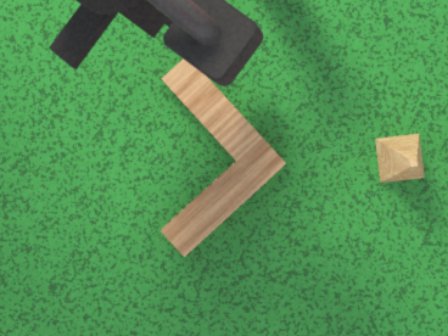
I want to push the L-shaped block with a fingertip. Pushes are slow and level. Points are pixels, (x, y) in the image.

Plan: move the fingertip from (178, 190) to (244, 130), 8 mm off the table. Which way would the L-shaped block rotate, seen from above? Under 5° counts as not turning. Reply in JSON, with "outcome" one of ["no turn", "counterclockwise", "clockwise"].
{"outcome": "no turn"}
